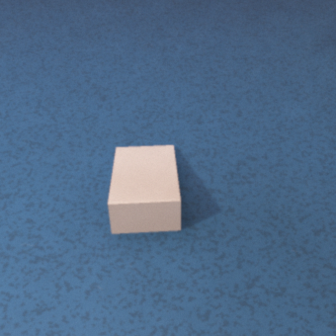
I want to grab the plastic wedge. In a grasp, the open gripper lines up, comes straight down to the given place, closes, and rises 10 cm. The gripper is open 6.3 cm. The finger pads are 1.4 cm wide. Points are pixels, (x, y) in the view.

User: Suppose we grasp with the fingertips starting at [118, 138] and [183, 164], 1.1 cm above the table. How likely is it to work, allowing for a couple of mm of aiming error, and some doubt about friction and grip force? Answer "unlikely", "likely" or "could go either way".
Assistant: unlikely
